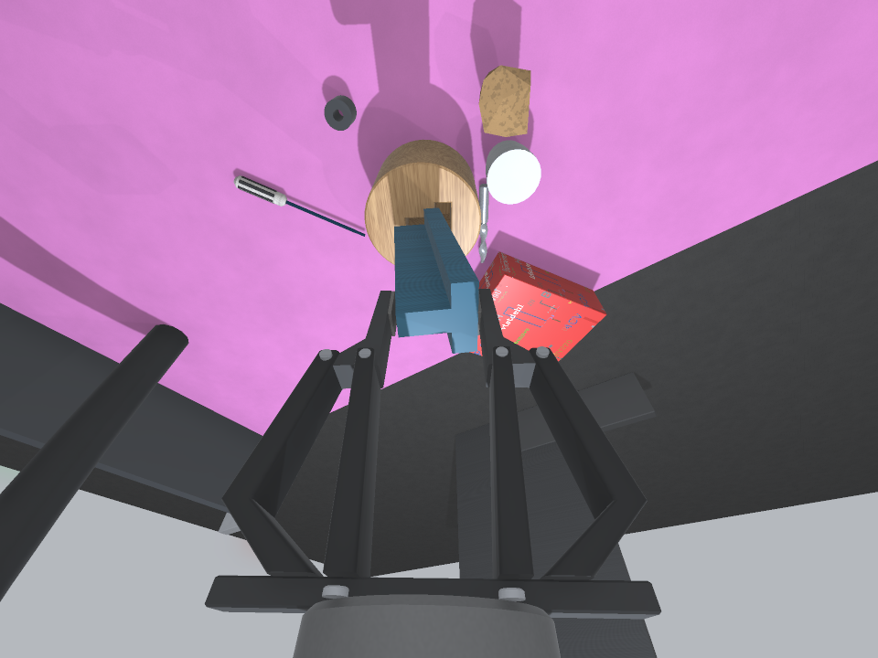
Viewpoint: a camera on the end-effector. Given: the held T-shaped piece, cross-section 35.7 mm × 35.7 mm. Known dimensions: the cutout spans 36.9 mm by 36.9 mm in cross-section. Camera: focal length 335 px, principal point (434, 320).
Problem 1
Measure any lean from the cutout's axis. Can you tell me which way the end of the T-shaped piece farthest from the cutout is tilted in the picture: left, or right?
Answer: Right
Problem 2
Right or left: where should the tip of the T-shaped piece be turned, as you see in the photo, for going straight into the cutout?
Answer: right
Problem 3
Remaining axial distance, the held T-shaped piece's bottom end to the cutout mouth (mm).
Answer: 9.2 mm
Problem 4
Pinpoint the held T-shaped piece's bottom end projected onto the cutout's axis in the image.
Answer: (428, 230)
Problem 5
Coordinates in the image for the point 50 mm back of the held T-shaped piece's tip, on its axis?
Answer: (422, 253)
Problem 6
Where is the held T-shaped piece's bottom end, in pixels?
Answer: (417, 232)
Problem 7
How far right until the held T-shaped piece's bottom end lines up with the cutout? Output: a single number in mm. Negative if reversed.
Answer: 8.4
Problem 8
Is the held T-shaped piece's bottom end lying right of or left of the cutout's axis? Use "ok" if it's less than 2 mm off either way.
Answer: left
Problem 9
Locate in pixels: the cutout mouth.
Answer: (428, 225)
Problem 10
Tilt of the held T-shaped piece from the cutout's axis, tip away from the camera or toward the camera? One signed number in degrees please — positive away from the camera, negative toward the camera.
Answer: 12
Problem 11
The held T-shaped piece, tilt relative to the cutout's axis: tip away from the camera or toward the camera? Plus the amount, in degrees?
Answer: away, 12°
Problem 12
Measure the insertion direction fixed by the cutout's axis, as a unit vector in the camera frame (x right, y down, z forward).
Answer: [0.02, -0.66, 0.75]
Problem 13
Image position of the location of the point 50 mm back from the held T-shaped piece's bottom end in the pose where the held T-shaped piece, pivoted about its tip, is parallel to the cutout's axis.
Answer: (413, 266)
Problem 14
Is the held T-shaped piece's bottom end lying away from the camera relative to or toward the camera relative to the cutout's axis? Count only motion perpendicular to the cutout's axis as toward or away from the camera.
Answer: away
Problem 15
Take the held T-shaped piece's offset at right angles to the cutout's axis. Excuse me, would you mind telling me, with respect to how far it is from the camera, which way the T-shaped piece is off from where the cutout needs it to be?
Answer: Too far from the camera
